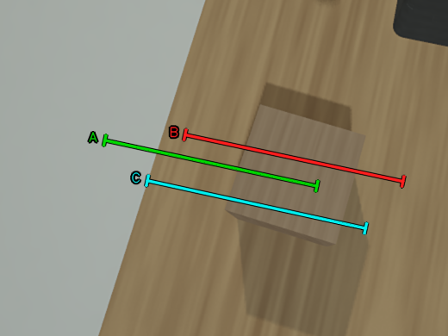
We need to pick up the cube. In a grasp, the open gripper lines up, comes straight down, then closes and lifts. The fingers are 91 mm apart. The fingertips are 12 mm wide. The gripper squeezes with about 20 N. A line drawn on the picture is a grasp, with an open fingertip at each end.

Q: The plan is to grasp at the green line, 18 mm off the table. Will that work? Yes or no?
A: No
